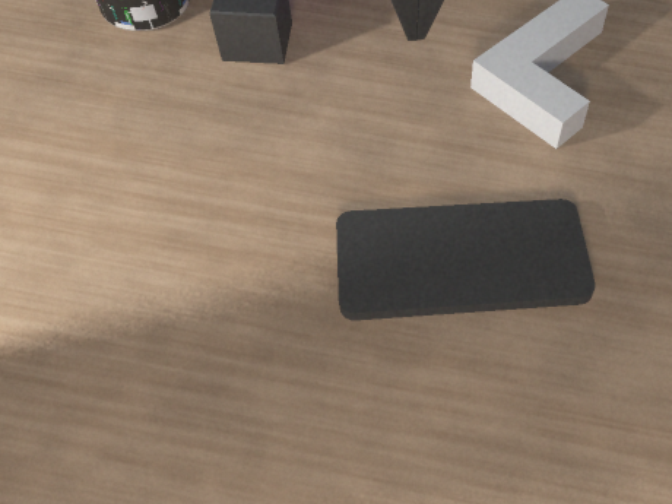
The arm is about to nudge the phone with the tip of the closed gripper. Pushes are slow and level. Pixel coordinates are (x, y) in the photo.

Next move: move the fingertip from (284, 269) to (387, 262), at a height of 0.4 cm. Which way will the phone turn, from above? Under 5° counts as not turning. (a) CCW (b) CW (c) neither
c
